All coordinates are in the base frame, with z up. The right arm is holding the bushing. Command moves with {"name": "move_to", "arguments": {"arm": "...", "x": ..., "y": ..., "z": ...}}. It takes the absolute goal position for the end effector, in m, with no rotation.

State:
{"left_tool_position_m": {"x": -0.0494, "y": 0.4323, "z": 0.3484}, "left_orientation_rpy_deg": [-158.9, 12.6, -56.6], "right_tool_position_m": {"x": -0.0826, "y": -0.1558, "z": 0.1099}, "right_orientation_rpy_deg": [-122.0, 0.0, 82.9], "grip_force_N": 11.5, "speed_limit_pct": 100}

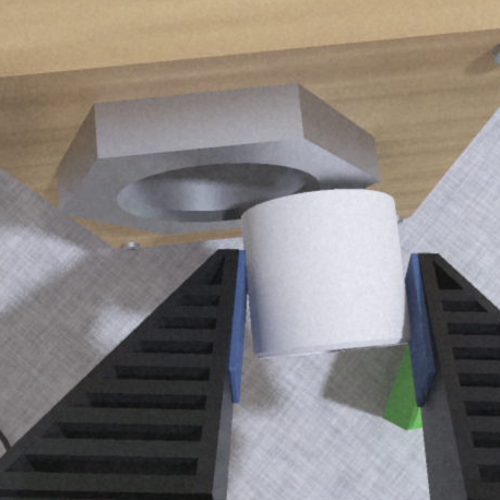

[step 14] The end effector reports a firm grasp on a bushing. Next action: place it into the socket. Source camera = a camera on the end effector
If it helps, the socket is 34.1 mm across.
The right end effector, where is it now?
{"x": -0.0826, "y": -0.1558, "z": 0.1099}
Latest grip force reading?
11.5 N
